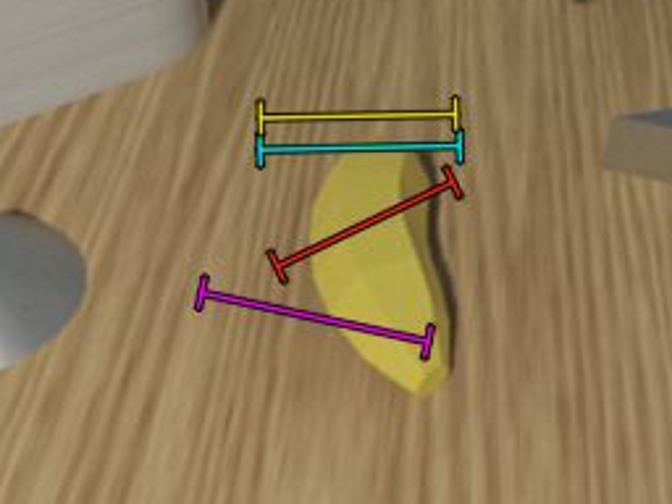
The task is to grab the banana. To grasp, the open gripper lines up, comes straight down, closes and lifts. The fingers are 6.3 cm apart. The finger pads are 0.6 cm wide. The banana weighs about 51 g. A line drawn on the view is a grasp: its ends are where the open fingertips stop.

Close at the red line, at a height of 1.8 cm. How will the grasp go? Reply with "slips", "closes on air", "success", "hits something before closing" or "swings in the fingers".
slips
